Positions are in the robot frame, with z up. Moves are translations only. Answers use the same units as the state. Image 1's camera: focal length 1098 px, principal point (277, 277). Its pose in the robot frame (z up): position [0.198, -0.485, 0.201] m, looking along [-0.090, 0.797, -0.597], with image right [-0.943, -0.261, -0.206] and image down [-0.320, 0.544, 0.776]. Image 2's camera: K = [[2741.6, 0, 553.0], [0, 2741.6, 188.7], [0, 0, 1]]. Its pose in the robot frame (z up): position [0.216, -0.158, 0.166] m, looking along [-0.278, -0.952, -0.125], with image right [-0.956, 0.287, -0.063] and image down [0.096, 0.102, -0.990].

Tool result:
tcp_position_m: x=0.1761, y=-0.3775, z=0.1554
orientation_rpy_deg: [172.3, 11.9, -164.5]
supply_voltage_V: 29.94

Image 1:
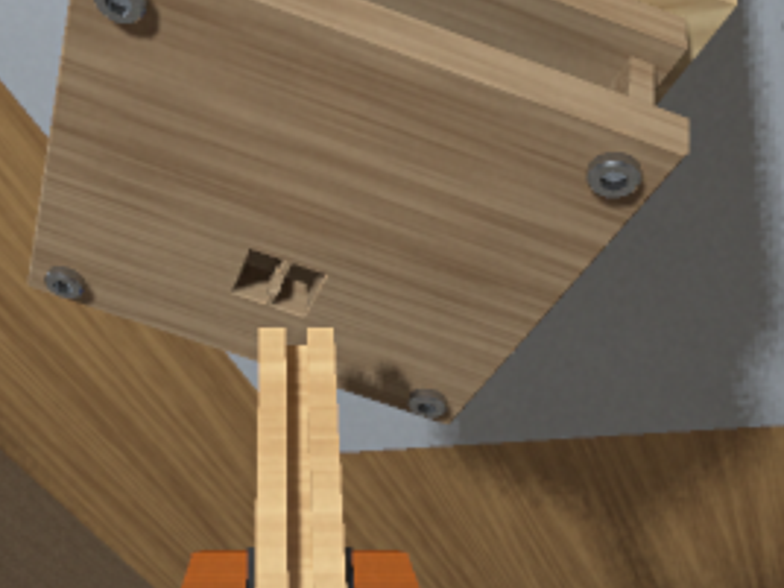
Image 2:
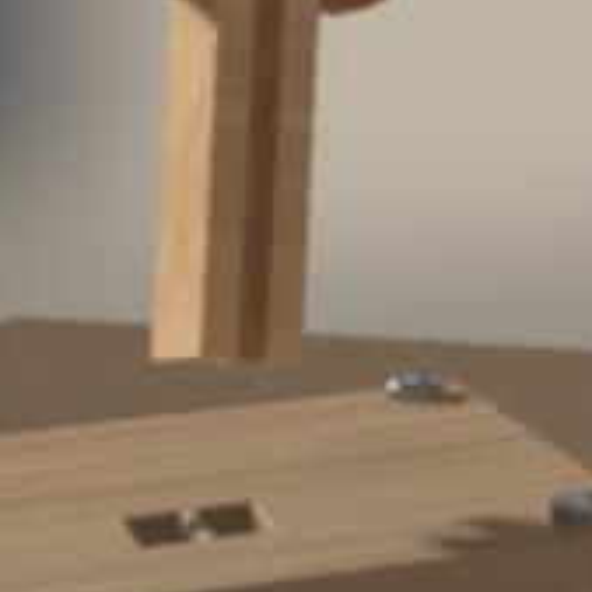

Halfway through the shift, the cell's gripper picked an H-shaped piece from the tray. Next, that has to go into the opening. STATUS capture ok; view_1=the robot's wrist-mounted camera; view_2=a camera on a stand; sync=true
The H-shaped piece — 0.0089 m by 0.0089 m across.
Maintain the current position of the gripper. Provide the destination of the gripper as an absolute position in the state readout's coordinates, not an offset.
x=0.1761, y=-0.3775, z=0.1554
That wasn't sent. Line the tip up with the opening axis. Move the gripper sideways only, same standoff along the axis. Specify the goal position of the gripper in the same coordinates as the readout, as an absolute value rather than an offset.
x=0.1799, y=-0.3734, z=0.1554
